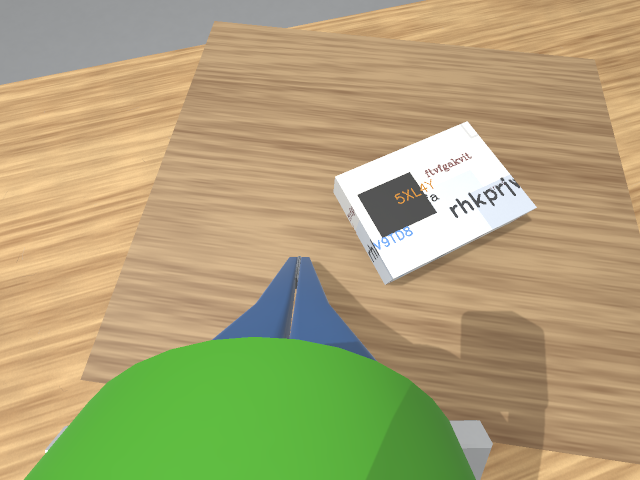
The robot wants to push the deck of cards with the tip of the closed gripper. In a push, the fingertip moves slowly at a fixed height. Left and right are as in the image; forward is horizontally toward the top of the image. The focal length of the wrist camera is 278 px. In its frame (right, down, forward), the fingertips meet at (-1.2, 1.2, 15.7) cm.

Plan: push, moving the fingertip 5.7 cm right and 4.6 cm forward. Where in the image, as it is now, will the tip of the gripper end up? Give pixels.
(392, 189)

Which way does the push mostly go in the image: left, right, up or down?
right

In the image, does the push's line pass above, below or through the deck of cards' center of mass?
Above it

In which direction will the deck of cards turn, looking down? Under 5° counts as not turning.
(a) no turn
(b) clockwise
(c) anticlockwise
b

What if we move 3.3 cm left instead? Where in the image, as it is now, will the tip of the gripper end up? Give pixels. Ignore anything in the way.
(240, 260)

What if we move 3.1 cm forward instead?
(300, 211)
